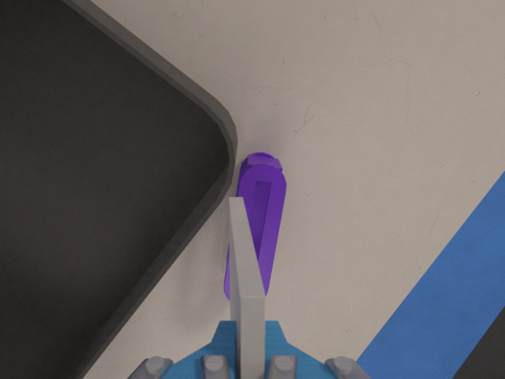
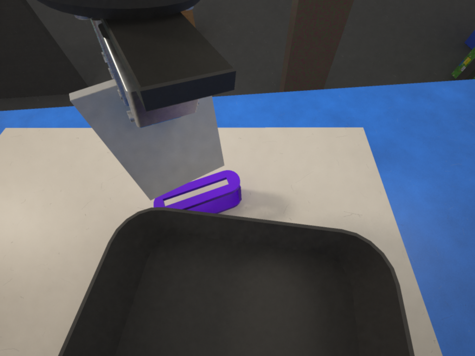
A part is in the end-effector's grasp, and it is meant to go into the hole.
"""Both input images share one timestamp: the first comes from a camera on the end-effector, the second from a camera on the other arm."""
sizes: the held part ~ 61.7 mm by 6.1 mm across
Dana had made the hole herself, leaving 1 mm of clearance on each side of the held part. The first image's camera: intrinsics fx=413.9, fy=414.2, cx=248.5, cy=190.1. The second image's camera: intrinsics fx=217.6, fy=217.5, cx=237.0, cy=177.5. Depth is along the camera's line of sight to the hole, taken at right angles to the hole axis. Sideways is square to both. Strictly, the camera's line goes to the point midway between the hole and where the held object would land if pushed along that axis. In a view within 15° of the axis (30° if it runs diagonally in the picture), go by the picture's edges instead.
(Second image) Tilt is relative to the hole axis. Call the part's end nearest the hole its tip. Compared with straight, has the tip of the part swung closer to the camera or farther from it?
closer
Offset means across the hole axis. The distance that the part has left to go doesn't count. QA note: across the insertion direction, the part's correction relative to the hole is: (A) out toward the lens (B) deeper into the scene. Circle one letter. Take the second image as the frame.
B
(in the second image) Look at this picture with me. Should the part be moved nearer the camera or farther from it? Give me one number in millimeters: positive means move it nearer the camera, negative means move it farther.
-9.5 mm
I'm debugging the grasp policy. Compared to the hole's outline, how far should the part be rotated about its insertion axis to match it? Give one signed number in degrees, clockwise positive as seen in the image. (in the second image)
9°
